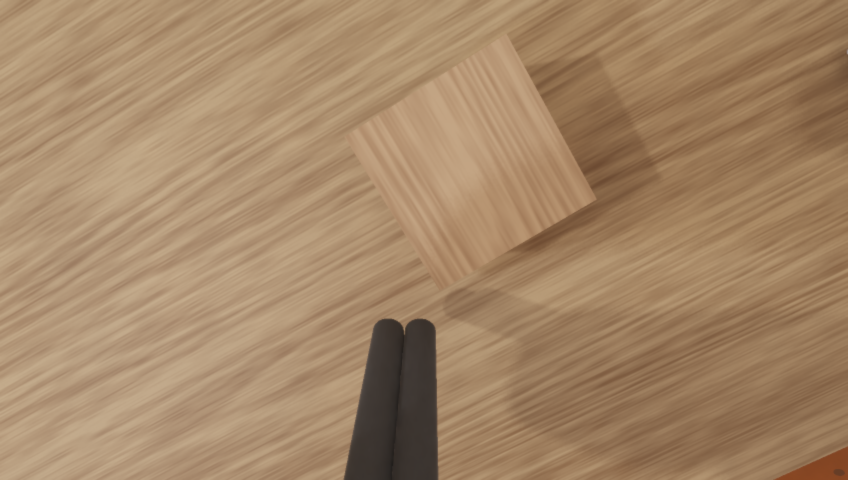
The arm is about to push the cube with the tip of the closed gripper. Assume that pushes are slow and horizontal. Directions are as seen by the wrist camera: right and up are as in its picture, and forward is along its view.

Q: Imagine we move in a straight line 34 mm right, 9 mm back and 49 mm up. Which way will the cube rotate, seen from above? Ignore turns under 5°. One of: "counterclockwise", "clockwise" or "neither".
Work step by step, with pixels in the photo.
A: The push goes from (404, 331) to (495, 202).
In the photo, it goes mostly up.
The center of mass is at (464, 168).
The push's line passes right of the center of mass.
Pushing up, right of the center of mass, turns it counterclockwise.
Answer: counterclockwise
